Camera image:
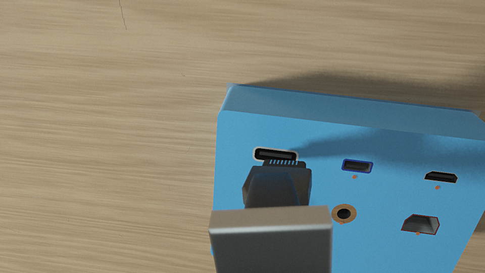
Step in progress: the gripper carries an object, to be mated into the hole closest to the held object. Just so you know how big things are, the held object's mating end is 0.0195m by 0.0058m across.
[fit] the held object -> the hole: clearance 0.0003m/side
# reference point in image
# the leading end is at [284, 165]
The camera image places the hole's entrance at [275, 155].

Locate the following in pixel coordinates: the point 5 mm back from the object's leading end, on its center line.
[283, 171]
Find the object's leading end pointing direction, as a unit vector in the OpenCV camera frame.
[0.26, -0.41, 0.87]
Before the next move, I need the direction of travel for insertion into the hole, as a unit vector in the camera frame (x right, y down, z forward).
[0.11, -0.46, 0.88]
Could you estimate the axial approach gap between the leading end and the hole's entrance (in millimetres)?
9
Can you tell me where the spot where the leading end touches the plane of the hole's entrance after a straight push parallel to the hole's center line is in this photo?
[284, 155]
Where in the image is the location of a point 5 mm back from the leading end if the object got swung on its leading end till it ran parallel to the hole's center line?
[284, 171]
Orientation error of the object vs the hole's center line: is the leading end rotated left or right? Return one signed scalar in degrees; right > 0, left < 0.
9
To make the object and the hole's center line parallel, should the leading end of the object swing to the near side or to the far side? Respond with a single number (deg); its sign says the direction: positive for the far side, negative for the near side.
-2
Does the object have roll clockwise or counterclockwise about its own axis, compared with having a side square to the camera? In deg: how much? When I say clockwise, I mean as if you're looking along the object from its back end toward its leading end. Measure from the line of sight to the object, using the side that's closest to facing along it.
17° counterclockwise
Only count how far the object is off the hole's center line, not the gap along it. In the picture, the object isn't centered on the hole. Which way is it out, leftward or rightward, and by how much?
Rightward, 4 mm
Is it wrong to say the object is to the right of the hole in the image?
No
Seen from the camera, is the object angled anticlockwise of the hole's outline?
Yes
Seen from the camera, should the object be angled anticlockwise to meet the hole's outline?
No
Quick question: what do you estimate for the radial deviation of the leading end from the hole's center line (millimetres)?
4
